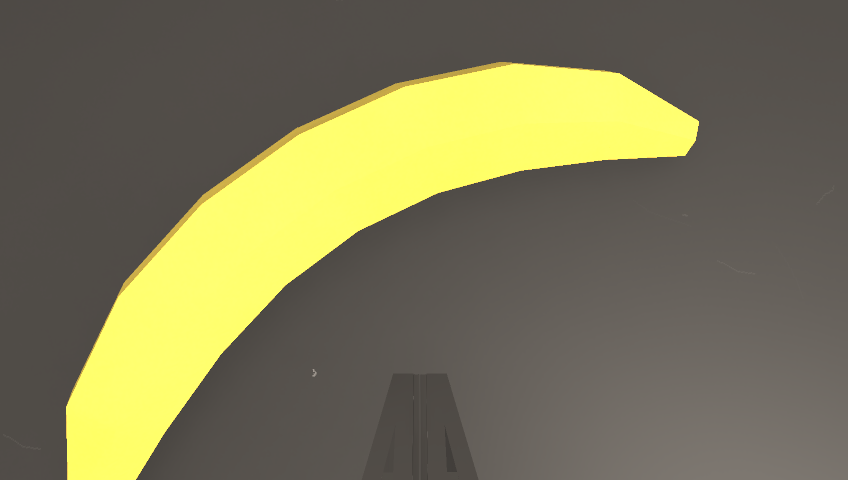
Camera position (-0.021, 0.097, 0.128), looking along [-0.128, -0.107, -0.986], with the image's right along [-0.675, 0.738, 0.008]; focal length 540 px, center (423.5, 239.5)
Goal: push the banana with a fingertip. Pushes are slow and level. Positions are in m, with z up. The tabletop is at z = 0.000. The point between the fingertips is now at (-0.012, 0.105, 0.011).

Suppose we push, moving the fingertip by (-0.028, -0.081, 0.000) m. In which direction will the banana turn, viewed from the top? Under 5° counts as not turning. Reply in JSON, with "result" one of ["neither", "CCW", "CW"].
{"result": "CW"}

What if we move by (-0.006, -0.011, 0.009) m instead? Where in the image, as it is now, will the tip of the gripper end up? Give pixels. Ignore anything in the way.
(399, 332)

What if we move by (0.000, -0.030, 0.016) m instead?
(304, 285)
